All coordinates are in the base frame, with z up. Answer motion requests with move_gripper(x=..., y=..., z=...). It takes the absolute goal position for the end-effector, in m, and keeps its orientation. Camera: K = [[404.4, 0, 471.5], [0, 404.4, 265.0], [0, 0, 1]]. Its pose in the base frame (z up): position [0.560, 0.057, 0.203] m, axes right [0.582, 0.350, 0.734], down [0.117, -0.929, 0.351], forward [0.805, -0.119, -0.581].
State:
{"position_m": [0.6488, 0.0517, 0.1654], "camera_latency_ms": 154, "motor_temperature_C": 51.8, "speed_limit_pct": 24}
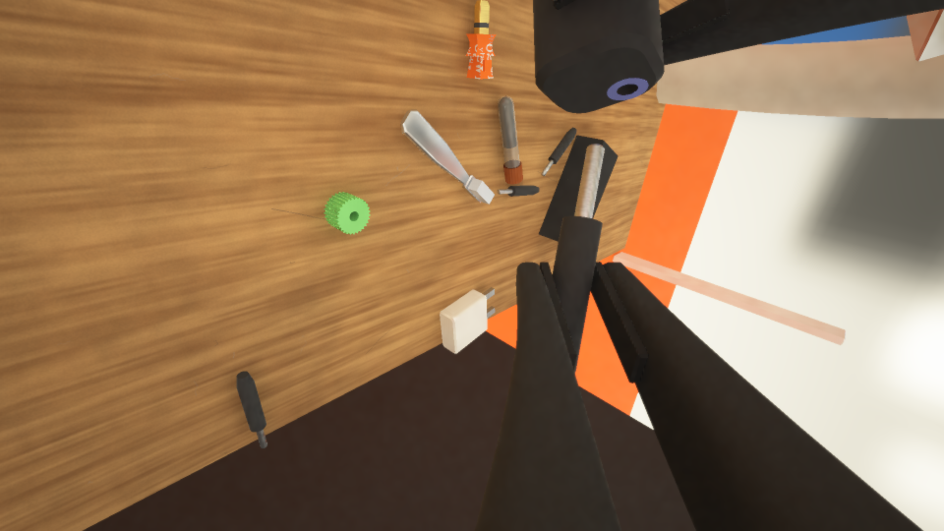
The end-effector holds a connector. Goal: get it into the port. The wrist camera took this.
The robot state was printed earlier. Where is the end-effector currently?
[0.6488, 0.0517, 0.1654]
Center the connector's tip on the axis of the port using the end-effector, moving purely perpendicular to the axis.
move_gripper(x=0.6537, y=0.0546, z=0.1713)
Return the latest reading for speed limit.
24%
